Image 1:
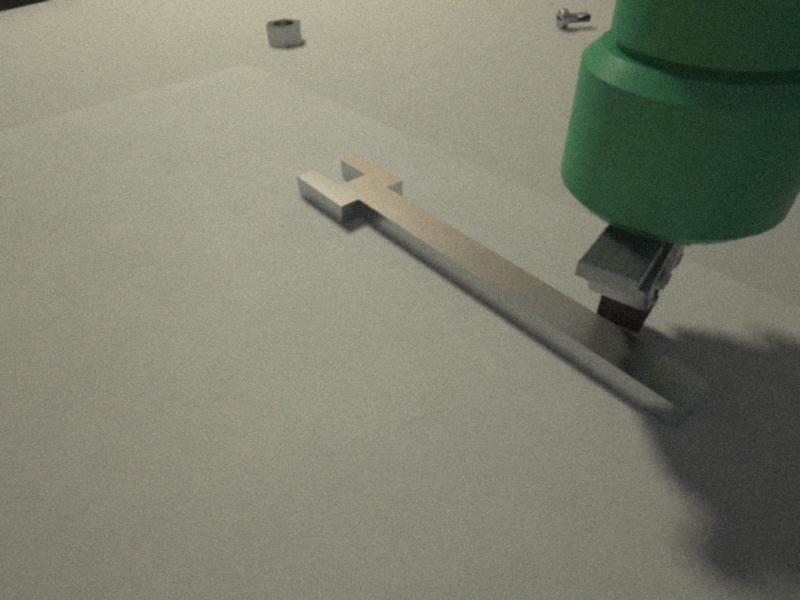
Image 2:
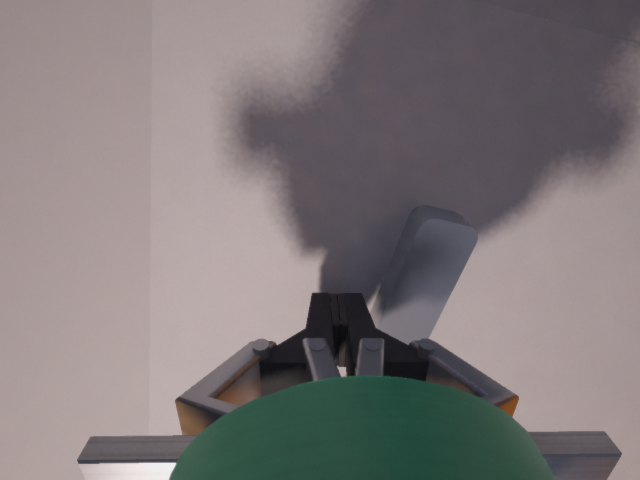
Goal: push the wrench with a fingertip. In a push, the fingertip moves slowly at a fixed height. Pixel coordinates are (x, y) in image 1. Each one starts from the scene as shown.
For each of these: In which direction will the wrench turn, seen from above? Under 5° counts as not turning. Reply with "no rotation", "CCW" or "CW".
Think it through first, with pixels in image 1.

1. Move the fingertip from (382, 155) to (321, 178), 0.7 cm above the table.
Center of mass: (448, 250)
Looking along the push, its line passes 10.1 cm right of the center of mass.
Pushing on the right turns it counterclockwise.
Answer: CCW

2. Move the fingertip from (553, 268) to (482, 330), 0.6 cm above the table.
Center of mass: (448, 250)
Looking along the push, its line passes 4.7 cm left of the center of mass.
Pushing on the left turns it clockwise.
Answer: CW

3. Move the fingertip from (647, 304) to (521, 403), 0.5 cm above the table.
Center of mass: (448, 250)
Looking along the push, its line passes 8.6 cm left of the center of mass.
Pushing on the left turns it clockwise.
Answer: CW

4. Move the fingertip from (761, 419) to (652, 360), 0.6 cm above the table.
Center of mass: (448, 250)
The line of the push goes through the center of mass.
That leaves almost no lever to turn it.
Answer: no rotation
